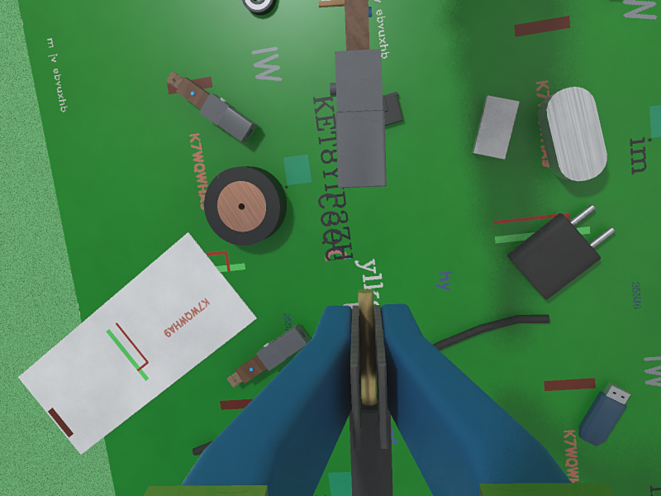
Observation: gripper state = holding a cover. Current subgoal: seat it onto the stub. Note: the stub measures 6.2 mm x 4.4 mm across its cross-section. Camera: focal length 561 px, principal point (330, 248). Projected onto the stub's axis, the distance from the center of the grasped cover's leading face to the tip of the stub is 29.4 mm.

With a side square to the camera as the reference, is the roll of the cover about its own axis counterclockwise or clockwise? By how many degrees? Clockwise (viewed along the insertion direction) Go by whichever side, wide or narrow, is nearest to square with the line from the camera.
0°
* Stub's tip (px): (365, 291)
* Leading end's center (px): (362, 186)
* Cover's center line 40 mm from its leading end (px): (357, 37)
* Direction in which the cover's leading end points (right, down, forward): [0.04, 0.99, 0.12]
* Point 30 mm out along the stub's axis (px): (362, 184)
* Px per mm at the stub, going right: 3.5
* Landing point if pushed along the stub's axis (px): (365, 291)
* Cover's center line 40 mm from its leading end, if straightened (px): (357, 37)
